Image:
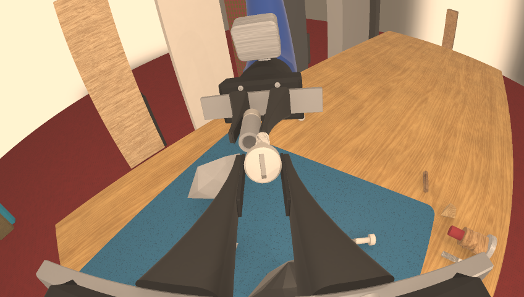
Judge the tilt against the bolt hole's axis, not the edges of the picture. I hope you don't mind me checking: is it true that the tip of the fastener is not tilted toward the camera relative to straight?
Yes
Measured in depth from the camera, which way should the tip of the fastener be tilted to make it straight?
Toward the camera
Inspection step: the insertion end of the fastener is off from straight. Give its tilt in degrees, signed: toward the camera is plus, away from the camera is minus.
-14°
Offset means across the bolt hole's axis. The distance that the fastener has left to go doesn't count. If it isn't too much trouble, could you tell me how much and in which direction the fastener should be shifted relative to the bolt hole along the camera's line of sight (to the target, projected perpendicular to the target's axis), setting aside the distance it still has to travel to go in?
4.1 mm away from the camera
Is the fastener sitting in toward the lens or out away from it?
in
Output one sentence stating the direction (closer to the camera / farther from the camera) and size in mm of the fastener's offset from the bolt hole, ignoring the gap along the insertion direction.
The fastener is 4.1 mm closer to the camera.
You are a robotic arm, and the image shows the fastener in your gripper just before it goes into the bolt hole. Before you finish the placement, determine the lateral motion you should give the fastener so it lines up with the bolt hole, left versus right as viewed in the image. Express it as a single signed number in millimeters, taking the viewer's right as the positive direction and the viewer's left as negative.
-7.9 mm
